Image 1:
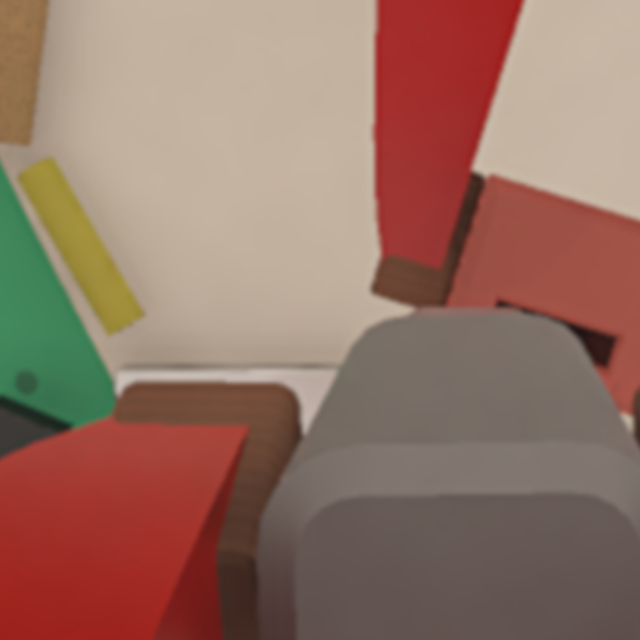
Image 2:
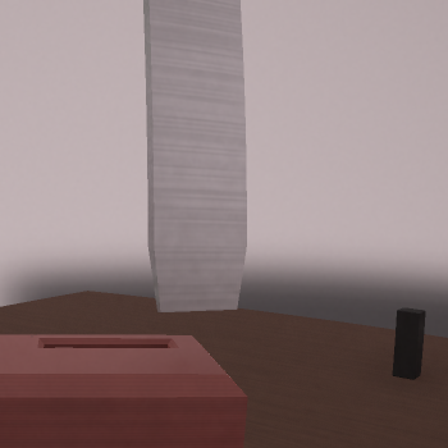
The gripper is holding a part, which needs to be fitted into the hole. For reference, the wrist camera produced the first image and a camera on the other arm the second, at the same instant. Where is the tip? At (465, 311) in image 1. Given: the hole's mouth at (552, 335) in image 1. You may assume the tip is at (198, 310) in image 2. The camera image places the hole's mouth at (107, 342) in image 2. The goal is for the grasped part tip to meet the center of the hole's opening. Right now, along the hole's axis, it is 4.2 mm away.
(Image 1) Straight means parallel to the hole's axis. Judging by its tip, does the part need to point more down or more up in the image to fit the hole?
down
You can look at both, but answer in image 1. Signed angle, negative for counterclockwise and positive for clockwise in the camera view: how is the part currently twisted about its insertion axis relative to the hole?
-18°
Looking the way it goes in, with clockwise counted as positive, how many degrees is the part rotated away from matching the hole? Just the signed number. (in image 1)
-18
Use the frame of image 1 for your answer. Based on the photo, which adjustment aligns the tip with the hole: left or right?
Right
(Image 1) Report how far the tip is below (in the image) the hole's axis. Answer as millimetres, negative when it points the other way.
-3.3
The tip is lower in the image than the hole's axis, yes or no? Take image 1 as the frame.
No
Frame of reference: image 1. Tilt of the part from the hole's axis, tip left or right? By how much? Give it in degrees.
0°
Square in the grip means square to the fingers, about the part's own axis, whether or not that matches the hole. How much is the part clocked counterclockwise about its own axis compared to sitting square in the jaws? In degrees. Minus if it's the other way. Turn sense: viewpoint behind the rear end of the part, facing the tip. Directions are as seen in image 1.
0
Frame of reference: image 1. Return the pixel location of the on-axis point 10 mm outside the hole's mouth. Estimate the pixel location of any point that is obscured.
(557, 340)
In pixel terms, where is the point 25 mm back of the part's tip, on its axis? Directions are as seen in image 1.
(465, 336)
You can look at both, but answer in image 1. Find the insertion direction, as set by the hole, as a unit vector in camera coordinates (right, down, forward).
[0.00, 0.16, 0.99]
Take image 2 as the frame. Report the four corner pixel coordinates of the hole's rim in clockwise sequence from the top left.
(44, 339), (167, 339), (173, 346), (43, 346)
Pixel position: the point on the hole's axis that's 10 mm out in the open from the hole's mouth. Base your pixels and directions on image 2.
(108, 263)
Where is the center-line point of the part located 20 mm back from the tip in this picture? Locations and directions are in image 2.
(198, 151)
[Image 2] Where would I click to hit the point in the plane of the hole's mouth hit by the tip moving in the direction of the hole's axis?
(196, 343)
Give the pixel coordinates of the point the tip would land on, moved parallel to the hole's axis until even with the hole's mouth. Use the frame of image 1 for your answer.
(465, 309)
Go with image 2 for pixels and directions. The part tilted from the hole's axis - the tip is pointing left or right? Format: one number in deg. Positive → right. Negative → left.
1
